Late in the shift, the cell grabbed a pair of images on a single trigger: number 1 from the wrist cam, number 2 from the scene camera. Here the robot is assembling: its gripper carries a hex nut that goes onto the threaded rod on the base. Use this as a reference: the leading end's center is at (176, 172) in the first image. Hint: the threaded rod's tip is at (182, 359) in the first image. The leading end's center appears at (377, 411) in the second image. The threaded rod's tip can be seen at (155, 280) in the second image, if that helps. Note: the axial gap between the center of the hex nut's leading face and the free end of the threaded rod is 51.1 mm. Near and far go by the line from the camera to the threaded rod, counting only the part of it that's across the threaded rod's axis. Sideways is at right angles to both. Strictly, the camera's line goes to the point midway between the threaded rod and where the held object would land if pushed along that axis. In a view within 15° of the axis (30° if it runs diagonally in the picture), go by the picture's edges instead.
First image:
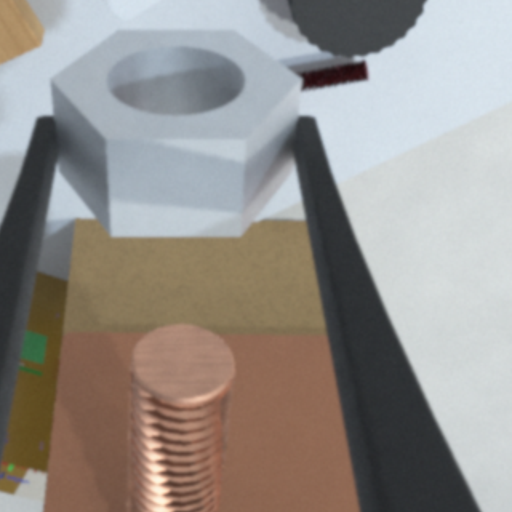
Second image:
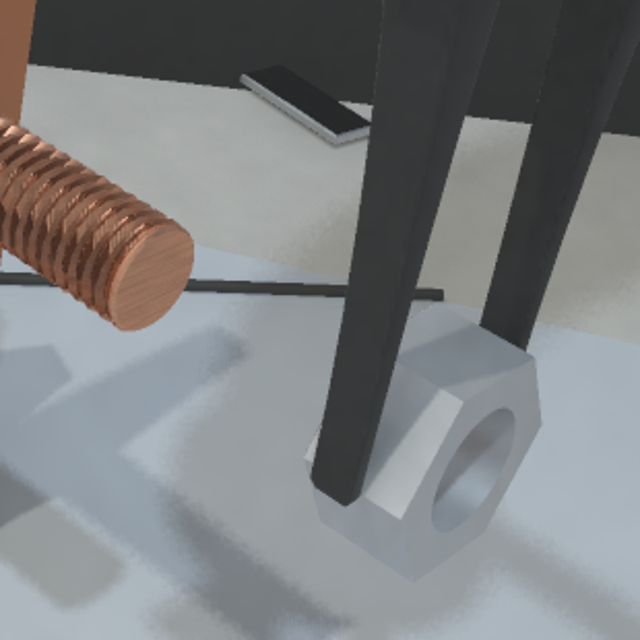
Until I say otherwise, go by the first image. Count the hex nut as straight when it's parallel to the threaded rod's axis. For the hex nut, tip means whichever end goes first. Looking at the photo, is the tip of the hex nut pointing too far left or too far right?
It's pointing too far right.

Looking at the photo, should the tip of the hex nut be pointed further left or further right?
It should be pointed further left.

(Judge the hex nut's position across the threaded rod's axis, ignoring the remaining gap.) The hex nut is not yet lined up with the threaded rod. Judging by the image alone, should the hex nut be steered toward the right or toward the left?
Toward the right

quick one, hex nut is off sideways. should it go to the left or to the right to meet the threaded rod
to the right
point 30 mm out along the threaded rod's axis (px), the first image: (190, 257)
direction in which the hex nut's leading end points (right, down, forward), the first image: [0.00, 0.82, 0.57]
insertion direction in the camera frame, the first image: [-0.04, 0.82, 0.57]
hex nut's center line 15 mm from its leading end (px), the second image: (447, 454)
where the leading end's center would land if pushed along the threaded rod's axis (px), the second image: (168, 275)
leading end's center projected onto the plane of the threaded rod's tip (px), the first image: (165, 358)

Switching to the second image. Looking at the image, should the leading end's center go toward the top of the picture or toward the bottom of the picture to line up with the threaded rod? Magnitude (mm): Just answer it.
2.3 mm down
